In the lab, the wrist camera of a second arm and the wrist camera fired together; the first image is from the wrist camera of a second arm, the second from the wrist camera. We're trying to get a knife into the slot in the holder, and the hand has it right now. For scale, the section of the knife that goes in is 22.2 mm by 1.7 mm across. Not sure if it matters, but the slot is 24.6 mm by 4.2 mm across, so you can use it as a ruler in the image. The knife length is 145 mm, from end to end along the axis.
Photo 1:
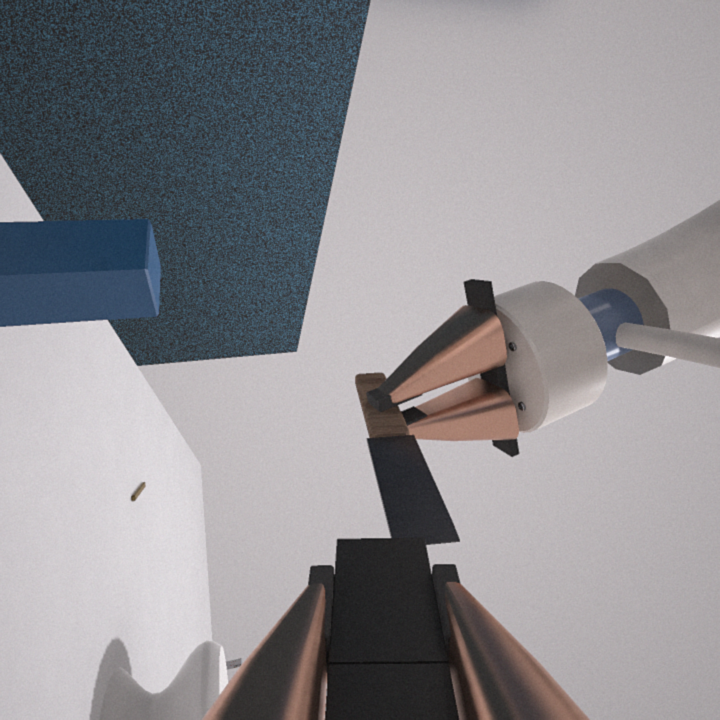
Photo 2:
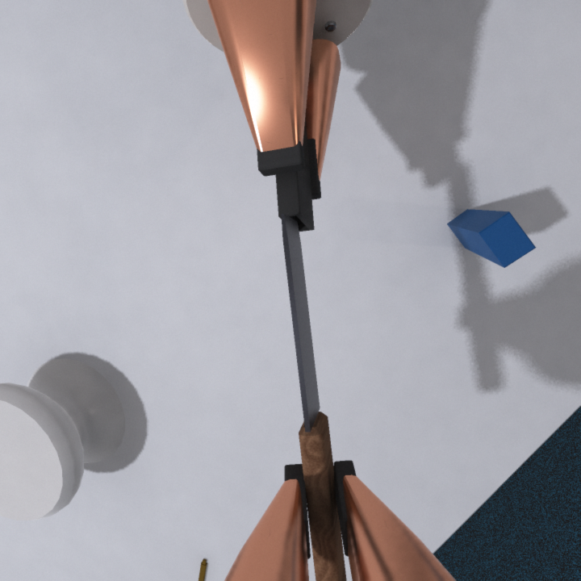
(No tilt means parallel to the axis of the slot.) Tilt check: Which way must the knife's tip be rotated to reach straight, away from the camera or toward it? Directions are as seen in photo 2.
The tip must be rotated 6° away from the camera.

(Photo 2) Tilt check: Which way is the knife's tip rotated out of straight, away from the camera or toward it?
The tip is rotated 6° toward the camera.

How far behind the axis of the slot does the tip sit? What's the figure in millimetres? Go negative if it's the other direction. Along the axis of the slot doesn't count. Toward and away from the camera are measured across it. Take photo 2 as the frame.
-14.9

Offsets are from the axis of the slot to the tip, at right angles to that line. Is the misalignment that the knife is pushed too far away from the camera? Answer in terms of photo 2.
No

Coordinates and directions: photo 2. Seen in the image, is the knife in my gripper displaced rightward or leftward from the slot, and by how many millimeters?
Leftward, 2.8 mm

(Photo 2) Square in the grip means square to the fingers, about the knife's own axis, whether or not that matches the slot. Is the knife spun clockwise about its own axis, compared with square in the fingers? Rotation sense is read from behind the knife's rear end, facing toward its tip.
No

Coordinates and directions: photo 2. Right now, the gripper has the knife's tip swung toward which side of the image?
Left

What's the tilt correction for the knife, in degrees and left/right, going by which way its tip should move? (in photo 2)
2° right

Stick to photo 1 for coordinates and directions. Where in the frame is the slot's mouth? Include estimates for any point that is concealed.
[380, 548]

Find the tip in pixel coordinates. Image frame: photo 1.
[427, 543]

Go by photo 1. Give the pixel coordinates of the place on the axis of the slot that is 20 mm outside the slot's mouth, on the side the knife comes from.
[378, 510]

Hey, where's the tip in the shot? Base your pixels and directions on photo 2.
[289, 218]

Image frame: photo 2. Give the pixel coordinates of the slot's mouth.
[297, 223]

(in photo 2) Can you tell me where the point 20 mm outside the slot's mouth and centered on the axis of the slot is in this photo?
[301, 275]

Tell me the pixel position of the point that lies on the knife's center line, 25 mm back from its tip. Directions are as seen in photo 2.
[298, 289]

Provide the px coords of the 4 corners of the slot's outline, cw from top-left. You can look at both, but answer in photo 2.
[284, 217], [296, 215], [309, 229], [299, 230]

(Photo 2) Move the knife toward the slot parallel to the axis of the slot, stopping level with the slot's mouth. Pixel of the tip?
[289, 214]

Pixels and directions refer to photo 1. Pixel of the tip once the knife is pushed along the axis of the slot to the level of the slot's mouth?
[427, 546]

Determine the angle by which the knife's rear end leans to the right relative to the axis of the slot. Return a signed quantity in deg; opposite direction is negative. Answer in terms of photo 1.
-6
